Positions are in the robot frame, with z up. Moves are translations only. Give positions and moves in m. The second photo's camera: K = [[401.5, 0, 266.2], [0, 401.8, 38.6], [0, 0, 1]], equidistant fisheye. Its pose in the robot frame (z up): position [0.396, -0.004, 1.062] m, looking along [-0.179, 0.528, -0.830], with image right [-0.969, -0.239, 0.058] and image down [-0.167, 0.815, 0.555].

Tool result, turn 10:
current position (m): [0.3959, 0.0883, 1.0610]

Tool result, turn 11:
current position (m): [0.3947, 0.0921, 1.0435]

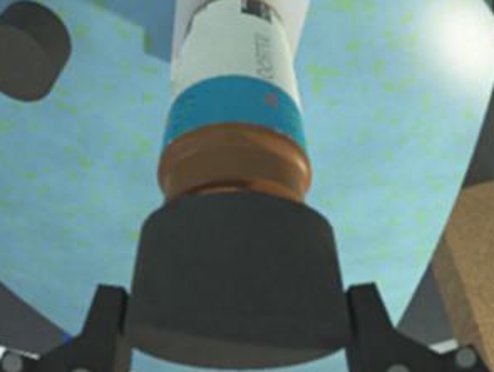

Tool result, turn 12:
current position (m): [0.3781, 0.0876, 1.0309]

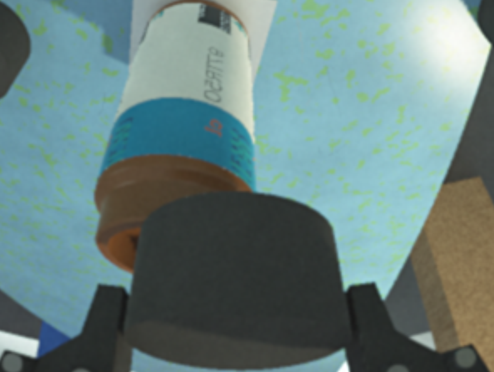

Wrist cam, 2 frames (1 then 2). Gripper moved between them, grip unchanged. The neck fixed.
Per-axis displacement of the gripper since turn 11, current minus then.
[-0.0166, -0.0045, -0.0126]
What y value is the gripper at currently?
0.0876 m
